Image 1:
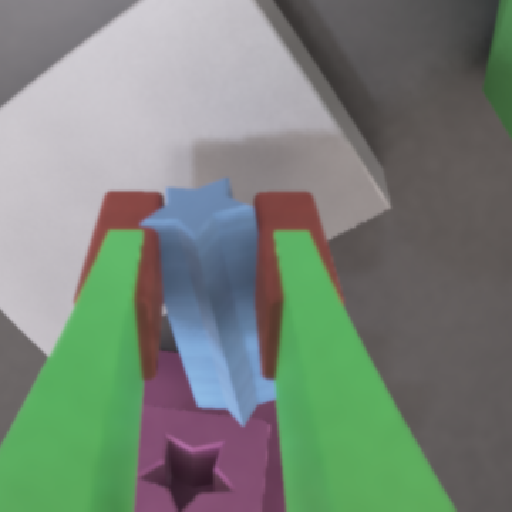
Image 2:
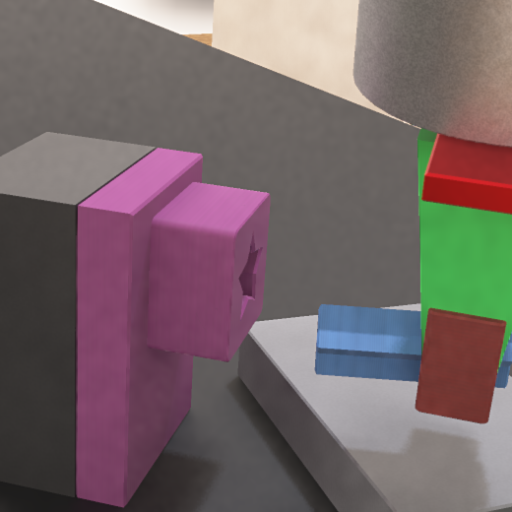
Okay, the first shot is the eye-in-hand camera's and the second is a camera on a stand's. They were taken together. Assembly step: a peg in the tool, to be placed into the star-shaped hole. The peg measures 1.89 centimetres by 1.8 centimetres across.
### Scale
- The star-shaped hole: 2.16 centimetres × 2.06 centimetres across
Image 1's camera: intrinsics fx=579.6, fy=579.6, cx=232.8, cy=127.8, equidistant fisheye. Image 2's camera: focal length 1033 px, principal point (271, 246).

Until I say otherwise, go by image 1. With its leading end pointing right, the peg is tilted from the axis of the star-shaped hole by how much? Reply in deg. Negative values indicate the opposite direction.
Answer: 10.6

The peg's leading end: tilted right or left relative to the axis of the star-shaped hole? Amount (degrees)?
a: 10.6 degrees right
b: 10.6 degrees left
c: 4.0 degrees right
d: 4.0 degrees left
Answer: a

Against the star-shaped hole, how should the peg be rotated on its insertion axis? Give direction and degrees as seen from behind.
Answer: Clockwise 8.9°

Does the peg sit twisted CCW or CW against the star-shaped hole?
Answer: It sits twisted 8.9° CCW.

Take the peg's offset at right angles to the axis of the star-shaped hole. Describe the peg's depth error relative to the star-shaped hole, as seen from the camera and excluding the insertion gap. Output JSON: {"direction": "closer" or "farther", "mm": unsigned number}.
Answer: {"direction": "farther", "mm": 7}

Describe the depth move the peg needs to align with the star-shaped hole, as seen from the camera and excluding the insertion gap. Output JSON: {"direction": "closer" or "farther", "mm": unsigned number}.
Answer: {"direction": "closer", "mm": 7}

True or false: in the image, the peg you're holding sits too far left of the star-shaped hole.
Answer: False
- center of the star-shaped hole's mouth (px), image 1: (187, 471)
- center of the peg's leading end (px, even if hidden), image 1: (241, 392)
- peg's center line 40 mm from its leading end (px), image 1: (206, 249)
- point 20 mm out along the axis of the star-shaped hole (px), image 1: (184, 423)
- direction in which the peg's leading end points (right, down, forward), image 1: [0.16, 0.90, 0.41]
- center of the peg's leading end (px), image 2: (316, 335)
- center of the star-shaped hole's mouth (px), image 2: (250, 275)
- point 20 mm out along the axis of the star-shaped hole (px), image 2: (322, 287)
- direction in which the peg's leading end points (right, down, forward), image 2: [-1.00, -0.07, 0.04]
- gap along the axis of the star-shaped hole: 22 mm
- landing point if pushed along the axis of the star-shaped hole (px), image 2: (237, 321)
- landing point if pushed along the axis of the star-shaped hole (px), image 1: (238, 446)

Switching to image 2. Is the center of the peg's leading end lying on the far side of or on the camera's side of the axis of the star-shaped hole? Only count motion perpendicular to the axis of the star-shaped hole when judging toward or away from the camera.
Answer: camera's side

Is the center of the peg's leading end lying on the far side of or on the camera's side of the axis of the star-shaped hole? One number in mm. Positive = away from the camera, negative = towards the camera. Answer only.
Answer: -6
